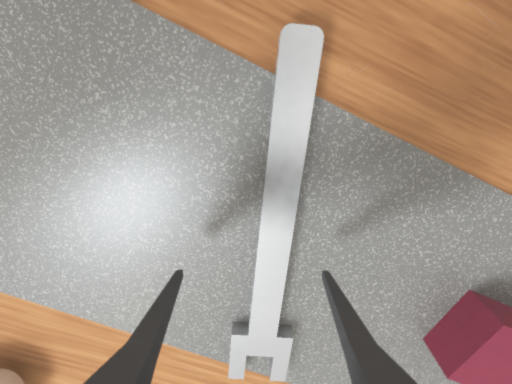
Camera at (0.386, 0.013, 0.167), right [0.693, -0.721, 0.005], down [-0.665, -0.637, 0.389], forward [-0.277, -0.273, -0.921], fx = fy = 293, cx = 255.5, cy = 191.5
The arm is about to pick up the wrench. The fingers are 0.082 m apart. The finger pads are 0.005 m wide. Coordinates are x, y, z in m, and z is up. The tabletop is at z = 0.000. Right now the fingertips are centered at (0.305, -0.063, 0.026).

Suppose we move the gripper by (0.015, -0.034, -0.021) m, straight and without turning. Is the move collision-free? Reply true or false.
true

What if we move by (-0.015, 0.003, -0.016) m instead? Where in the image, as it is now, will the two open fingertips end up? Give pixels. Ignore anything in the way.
(170, 267) and (296, 268)
